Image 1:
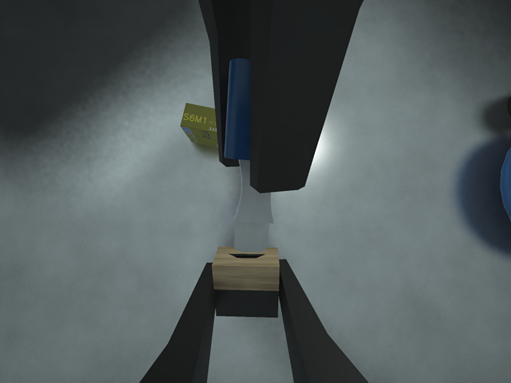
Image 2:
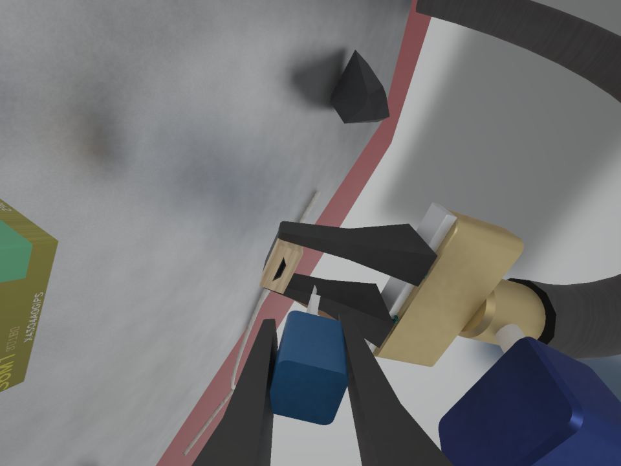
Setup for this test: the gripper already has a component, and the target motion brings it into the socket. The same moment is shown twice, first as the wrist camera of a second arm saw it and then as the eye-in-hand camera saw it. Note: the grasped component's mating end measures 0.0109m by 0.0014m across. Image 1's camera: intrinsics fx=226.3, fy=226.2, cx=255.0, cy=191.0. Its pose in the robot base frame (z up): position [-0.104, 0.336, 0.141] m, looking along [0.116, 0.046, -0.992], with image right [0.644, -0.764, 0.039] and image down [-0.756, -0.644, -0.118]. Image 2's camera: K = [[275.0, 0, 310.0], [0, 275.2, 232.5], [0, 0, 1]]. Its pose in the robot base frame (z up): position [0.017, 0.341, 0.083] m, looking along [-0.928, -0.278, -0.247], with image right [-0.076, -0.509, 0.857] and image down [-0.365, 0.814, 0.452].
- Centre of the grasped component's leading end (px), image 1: (250, 251)
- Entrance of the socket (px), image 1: (246, 256)
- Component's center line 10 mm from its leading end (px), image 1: (253, 222)
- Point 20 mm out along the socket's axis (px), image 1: (245, 211)
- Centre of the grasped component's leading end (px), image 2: (313, 293)
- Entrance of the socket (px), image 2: (280, 270)
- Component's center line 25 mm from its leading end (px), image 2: (310, 329)
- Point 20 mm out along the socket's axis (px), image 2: (276, 296)
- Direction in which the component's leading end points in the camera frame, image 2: [0.05, -0.32, 0.95]
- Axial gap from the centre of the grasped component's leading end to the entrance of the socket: 1.32 cm
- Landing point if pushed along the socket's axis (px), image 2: (312, 276)
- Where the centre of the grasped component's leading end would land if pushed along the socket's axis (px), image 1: (251, 284)
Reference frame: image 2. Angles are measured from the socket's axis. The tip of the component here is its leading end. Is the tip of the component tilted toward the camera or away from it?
away
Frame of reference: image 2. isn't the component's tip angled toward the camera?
no
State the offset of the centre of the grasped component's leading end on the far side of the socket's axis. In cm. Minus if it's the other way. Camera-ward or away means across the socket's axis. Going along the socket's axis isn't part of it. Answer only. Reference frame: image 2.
0.32
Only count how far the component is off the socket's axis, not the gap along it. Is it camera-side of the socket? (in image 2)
No.
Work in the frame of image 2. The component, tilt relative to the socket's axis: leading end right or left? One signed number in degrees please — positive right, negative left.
4
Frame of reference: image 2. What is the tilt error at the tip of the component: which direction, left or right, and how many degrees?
Right, 4°
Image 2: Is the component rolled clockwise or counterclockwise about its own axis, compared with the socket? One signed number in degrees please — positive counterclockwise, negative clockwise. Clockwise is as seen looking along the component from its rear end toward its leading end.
10
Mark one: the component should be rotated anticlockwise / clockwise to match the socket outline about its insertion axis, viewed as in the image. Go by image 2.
clockwise
